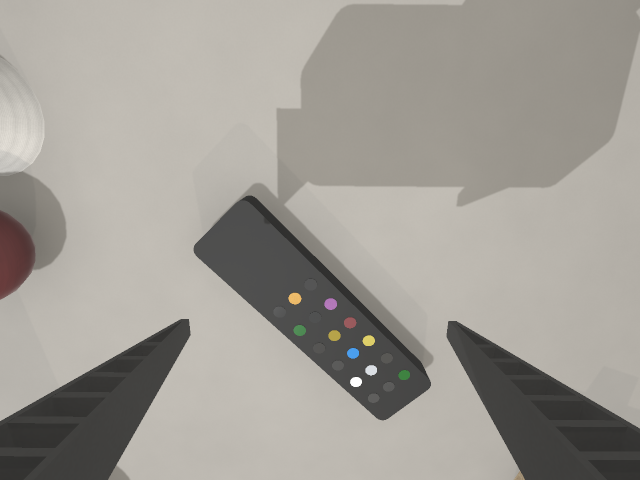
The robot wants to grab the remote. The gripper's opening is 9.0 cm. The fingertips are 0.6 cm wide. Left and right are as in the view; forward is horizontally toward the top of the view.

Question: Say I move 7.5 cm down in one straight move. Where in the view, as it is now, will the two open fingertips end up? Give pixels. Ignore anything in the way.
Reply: (240, 256) and (397, 257)

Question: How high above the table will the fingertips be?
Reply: 0.3 cm

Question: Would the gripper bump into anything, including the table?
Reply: Yes.
